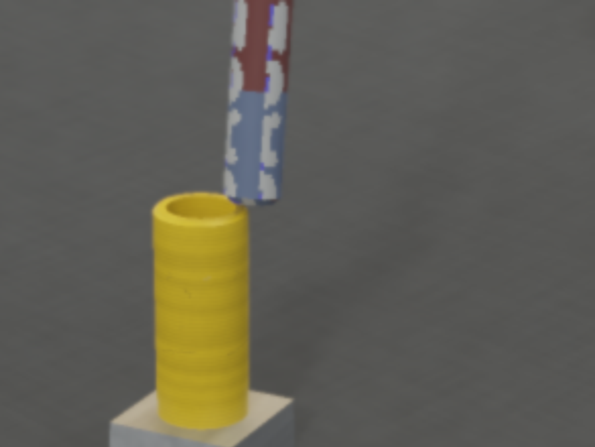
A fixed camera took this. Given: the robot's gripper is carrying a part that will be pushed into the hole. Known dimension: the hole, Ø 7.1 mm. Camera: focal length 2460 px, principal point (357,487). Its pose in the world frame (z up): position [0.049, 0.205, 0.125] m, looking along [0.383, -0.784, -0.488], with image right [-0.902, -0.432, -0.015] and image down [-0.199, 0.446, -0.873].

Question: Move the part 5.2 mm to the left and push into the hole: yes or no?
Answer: No. Tilt the part's tail end 4° to the left and 12° nearer to the camera, pivoting on its leading end. Then make that move, and guide it straight in.
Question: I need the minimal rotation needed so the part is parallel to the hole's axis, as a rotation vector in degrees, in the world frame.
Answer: [-12, -2, 0]
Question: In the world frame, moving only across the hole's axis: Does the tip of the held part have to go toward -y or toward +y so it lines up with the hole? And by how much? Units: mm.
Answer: +y, 2.1 mm
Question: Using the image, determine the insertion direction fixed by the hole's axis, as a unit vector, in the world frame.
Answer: [0.00, 0.07, -1.00]
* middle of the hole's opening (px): (200,207)
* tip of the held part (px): (251,202)
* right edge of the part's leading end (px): (273,204)
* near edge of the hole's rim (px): (200,218)
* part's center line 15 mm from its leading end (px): (260,52)
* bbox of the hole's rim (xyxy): [165, 196, 235, 218]
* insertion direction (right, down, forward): [-0.02, 0.90, 0.43]
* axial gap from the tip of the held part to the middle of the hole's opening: 0.6 mm
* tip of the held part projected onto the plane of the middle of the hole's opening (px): (251,208)
